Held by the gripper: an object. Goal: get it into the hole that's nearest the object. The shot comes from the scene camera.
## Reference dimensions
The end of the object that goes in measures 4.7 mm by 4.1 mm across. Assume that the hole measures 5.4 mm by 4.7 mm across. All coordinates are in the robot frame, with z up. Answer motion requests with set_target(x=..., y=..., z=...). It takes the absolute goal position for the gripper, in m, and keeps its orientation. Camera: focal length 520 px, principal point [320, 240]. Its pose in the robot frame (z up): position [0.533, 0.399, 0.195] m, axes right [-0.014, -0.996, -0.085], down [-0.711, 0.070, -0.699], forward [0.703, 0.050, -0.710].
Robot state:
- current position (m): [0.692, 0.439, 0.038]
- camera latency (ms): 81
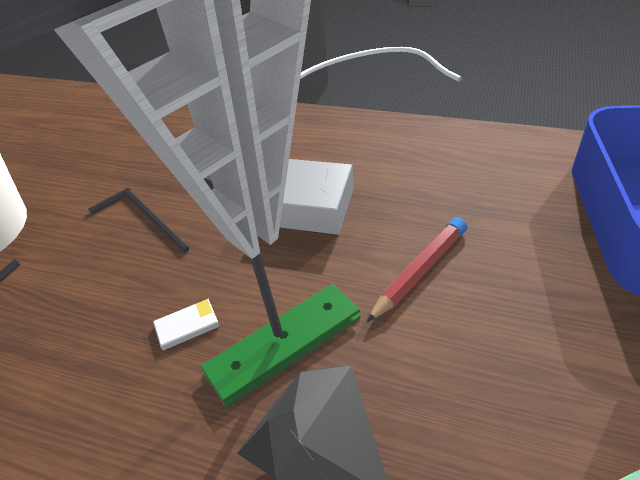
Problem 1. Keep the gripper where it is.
set_target(x=0.692, y=0.439, z=0.038)

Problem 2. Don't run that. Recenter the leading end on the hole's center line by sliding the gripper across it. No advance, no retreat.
set_target(x=0.694, y=0.437, z=0.038)

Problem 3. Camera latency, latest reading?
81 ms
